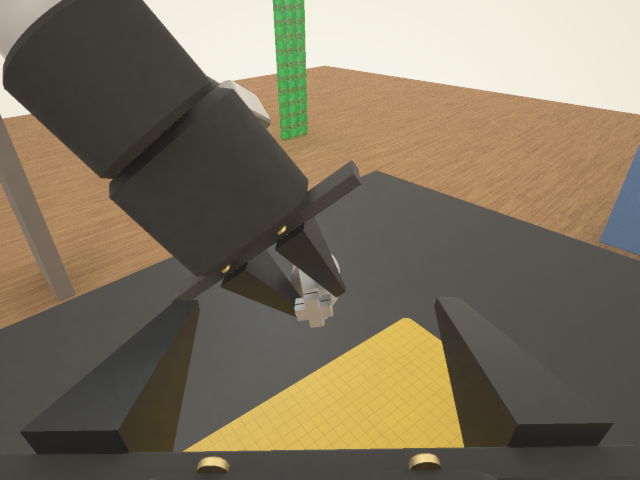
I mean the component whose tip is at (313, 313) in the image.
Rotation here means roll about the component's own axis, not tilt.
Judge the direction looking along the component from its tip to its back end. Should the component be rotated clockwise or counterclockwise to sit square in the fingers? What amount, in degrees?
Counterclockwise, 26.3°
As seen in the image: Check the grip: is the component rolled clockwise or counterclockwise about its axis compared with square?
Clockwise
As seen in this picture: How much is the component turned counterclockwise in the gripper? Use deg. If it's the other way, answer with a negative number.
-26.3
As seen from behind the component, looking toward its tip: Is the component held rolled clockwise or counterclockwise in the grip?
Counterclockwise
